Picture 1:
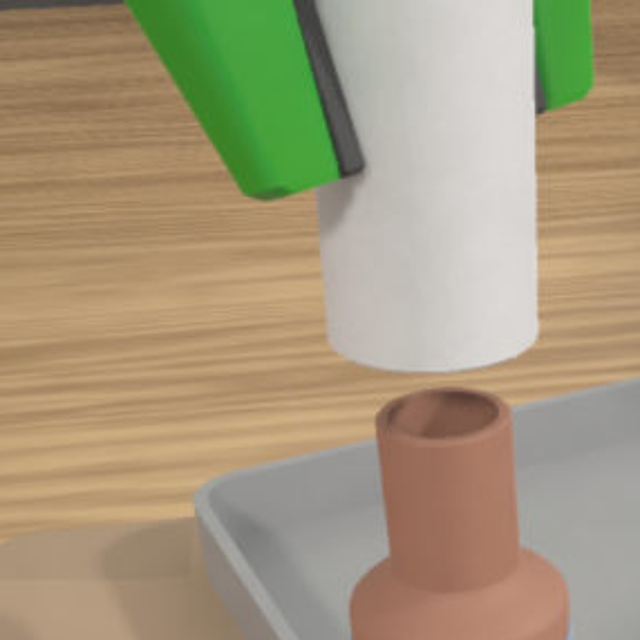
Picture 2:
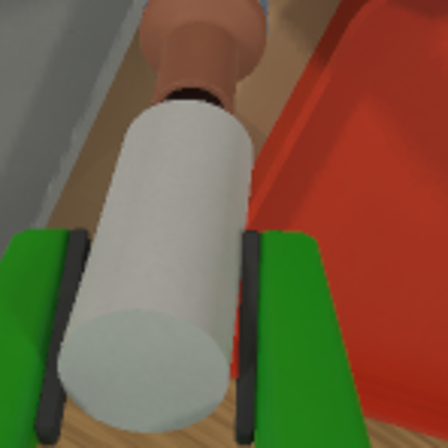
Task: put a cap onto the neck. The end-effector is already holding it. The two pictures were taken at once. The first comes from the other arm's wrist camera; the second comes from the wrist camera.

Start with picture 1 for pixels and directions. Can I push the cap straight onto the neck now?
Yes. It's lined up and straight, so slide it straight on.
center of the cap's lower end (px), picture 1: (433, 336)
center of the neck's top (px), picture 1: (443, 414)
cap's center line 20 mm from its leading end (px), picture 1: (420, 81)
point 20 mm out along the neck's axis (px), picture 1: (422, 176)
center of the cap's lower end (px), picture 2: (188, 151)
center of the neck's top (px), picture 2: (191, 115)
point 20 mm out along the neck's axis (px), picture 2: (175, 228)
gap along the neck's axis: 7.0 mm
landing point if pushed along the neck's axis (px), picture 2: (193, 115)
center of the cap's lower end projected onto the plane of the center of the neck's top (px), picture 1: (440, 415)
